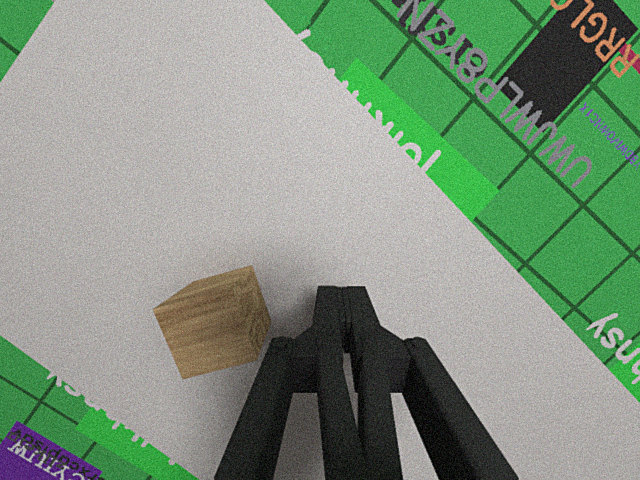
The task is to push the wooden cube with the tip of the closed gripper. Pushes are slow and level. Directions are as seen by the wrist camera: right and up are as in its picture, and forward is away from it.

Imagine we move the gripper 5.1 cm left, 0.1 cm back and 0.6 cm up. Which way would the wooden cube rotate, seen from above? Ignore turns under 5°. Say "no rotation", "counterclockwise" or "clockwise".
counterclockwise
